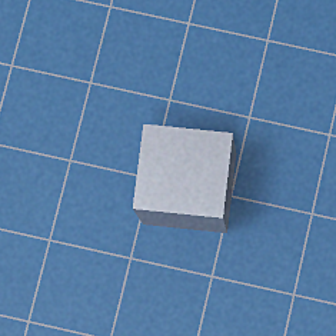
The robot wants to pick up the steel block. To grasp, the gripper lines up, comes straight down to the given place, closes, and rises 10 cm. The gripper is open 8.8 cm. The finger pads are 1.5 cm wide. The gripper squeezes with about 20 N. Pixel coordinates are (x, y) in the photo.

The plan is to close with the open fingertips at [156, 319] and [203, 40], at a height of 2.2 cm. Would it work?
Yes
